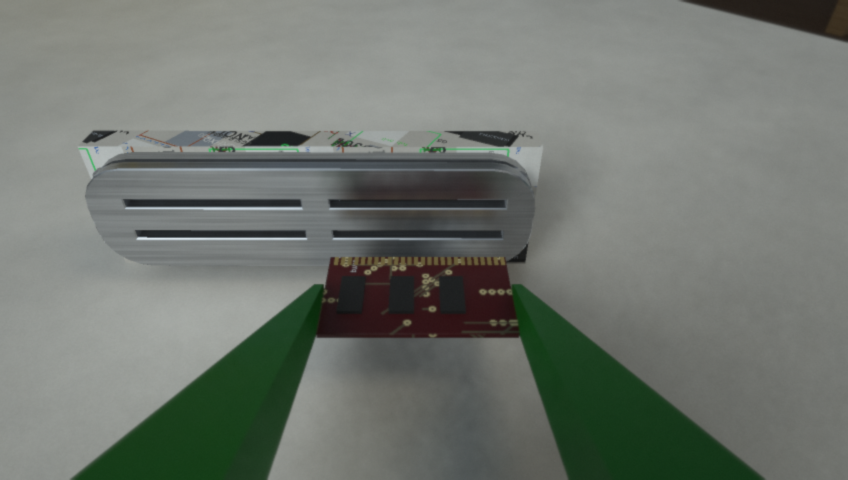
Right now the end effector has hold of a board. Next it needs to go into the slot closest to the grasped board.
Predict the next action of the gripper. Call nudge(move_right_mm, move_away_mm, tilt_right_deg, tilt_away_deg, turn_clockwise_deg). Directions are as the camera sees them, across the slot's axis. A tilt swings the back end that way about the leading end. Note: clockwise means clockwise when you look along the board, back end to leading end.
nudge(0.0, -0.2, 0, 0, 0)
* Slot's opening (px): [417, 235]
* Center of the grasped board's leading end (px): [417, 258]
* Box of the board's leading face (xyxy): [332, 256, 502, 260]
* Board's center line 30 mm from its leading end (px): [417, 331]
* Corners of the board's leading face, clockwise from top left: [332, 256], [502, 256], [502, 260], [333, 260]
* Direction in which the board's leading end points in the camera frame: [0.00, -0.61, 0.79]
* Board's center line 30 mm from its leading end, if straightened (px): [417, 331]
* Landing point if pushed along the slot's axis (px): [417, 235]
